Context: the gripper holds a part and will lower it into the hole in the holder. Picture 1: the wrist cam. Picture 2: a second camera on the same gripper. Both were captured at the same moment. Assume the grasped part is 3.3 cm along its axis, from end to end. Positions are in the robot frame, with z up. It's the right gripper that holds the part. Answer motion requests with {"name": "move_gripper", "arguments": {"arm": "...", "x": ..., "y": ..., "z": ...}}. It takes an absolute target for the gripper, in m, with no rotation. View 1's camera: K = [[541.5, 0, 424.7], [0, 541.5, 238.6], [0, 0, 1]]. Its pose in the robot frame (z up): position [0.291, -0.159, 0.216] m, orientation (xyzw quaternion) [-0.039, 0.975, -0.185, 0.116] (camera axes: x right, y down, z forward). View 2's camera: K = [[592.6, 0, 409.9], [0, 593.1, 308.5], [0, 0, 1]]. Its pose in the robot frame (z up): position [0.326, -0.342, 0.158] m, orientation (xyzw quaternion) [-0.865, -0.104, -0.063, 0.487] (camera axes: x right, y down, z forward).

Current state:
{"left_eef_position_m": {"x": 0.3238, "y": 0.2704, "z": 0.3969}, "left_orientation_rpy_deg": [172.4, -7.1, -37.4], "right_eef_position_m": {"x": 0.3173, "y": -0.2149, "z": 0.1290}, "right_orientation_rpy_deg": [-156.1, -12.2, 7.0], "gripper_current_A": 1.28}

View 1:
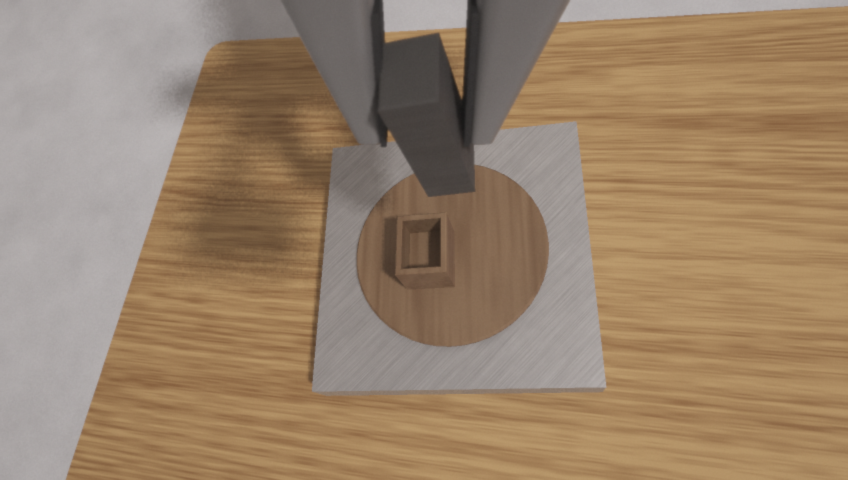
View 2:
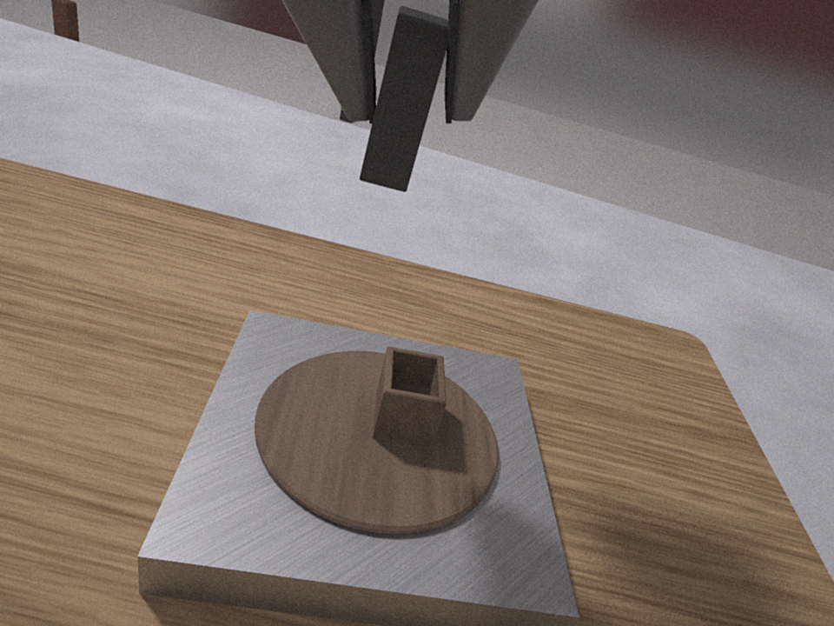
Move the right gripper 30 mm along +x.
{"name": "move_gripper", "arguments": {"arm": "right", "x": 0.3473, "y": -0.2149, "z": 0.1290}}
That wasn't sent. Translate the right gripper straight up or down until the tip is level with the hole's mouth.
{"name": "move_gripper", "arguments": {"arm": "right", "x": 0.3173, "y": -0.2149, "z": 0.0795}}
